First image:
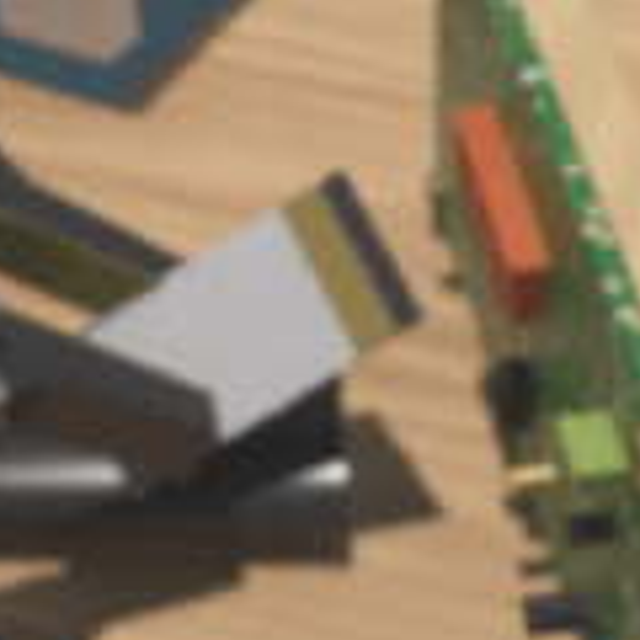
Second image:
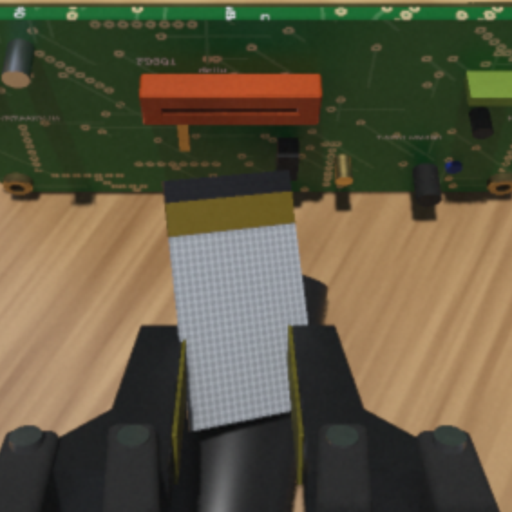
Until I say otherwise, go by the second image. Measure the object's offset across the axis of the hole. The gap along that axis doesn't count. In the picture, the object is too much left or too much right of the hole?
Too much left
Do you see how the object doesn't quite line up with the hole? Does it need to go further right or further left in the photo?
It needs to go further right.
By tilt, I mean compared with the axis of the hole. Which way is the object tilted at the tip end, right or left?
Left
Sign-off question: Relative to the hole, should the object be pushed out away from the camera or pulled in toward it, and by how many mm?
In toward the camera, 3.0 mm
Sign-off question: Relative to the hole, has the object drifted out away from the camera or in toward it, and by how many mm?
Out away from the camera, 3.0 mm
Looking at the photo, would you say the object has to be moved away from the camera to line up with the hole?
No
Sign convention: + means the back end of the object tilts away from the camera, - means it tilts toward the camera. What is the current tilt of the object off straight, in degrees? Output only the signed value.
+26
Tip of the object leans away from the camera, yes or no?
No
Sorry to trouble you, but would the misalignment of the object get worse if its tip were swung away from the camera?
No
